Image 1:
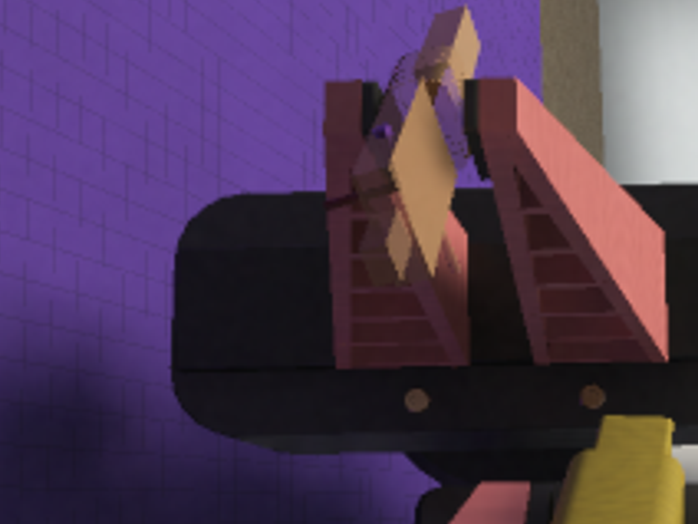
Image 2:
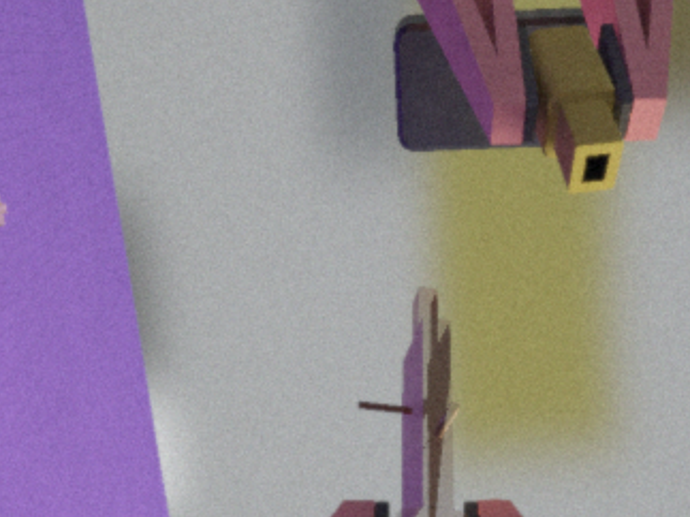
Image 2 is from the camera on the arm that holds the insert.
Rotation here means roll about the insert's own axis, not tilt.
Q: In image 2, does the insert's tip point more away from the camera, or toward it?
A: Away
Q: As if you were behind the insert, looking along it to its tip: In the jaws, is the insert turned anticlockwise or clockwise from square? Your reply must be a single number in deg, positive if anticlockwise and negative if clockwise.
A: -15
